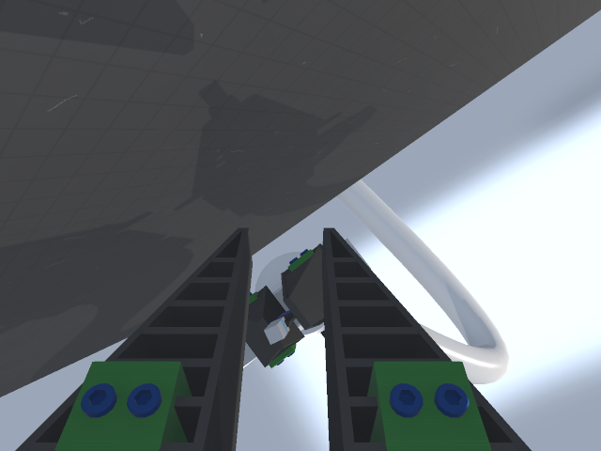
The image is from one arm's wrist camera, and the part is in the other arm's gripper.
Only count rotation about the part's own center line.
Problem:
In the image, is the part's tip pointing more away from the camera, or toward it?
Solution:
toward
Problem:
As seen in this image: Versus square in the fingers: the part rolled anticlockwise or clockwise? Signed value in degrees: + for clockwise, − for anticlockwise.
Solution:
+12
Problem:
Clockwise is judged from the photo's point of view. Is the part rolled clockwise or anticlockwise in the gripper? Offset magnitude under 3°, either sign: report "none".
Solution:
clockwise
